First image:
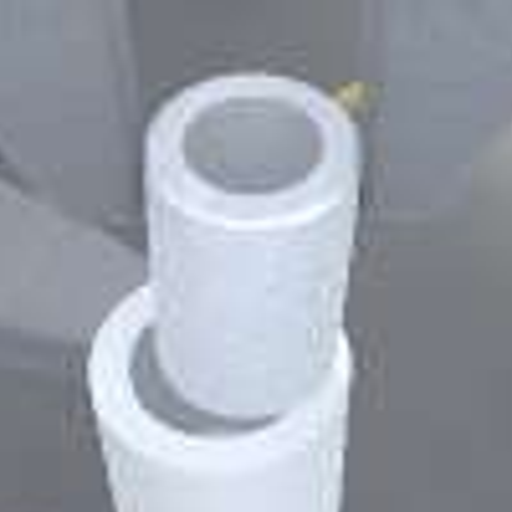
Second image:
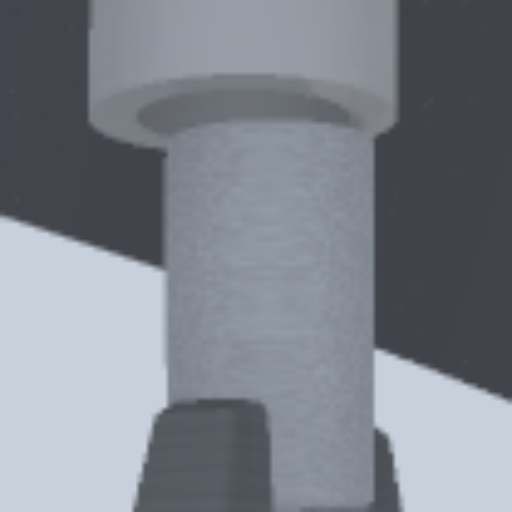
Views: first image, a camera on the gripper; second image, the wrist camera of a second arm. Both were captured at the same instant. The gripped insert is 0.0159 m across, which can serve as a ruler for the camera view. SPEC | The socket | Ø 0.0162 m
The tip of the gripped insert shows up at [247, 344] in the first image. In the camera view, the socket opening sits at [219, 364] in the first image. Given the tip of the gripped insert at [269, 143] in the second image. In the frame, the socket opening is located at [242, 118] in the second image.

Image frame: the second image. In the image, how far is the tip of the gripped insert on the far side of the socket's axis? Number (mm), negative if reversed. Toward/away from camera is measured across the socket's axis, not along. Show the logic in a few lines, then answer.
The second image: tip at [269, 143], socket at [242, 118]
The first image: tip at [247, 344], socket at [219, 364]
Let g be the gap along the axis, d the offset away from the second image's camera, and s the offset to the right in the second image
s ≈ 2.1 mm
In the second image it looks 2.0 mm out along the axis: 0.96 g + 0.27 d = 2.0
In the first image it looks 2.5 mm across the axis (right is positive): 0.86 d + 0.51 s = 2.5
Solving: g = 1.6 mm, d = 1.7 mm
Final answer: +1.7

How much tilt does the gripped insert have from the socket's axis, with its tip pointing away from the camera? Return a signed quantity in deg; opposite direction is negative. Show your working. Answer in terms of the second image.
If it were straight, the gripped insert would be seen about 75° from end-on
It's seen about 77° from end-on
Its tail end leans 77 - 75 = 2° away from the camera, so its tip points towards the camera
Final answer: -2
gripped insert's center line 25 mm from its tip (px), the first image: [252, 174]
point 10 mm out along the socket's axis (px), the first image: [215, 302]
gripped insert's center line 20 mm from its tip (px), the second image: [270, 395]
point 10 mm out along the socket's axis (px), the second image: [242, 243]
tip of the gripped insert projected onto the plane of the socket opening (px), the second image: [269, 123]
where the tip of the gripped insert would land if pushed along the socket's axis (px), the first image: [247, 354]

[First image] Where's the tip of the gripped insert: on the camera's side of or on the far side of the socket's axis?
far side

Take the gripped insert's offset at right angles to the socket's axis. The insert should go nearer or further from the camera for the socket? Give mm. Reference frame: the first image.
Nearer, 0.9 mm.
